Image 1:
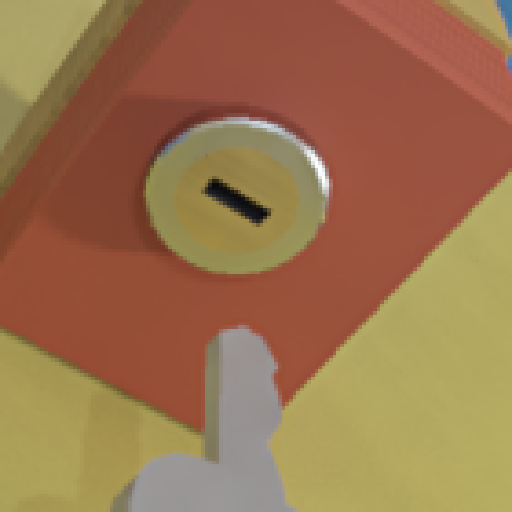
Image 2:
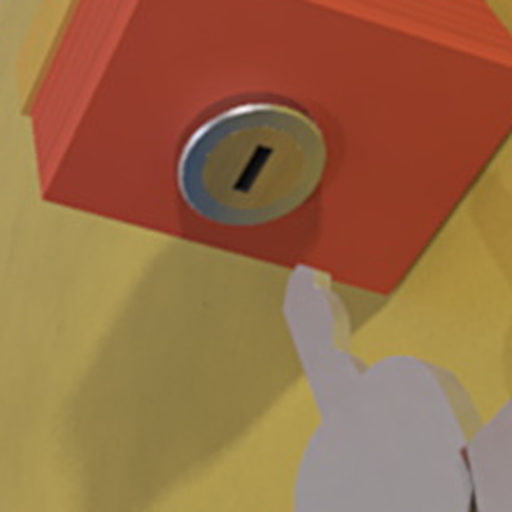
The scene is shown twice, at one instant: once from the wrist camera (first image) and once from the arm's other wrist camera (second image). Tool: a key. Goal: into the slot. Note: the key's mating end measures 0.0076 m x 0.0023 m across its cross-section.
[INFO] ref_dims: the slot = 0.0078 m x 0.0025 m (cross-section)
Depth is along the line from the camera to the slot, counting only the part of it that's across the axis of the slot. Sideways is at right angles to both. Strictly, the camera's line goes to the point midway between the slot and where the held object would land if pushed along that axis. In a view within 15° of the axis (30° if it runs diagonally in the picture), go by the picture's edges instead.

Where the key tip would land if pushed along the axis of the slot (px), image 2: (258, 162)
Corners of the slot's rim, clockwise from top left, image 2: (257, 143), (274, 148), (247, 193), (231, 188)
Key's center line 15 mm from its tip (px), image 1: (246, 445)
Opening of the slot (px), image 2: (252, 169)

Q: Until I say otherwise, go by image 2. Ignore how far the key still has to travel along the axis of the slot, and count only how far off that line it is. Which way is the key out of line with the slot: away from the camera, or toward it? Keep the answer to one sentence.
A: It is out of line toward the camera.

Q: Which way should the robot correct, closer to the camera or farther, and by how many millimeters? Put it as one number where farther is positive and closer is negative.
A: +0.8 mm
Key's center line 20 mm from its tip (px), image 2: (348, 392)
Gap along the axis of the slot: 0.0240 m
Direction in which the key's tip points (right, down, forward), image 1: [0.00, -0.68, 0.73]
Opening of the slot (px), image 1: (236, 201)
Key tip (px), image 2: (301, 273)
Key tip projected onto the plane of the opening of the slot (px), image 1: (245, 208)
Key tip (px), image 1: (245, 340)
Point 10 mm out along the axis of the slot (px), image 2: (269, 212)

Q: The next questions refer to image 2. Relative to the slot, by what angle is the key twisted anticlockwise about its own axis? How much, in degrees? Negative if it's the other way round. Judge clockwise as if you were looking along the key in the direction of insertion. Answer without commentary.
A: -3
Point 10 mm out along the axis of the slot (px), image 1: (236, 251)

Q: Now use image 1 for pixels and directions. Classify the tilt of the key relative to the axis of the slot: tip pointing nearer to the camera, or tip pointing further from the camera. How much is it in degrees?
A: 0°
